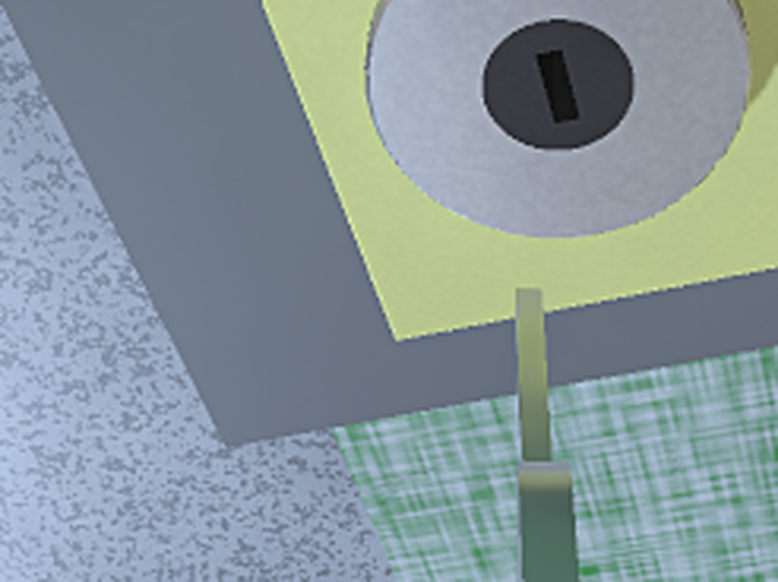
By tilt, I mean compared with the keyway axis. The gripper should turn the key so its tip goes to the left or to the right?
So the tip goes to the right.

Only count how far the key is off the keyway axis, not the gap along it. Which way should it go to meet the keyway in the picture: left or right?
Right

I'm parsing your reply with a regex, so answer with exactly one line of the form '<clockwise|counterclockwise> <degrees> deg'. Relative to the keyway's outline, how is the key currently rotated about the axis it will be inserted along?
clockwise 14 deg

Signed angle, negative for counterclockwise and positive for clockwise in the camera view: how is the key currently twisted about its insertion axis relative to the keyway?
14°

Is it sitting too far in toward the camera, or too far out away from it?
Too far out away from it
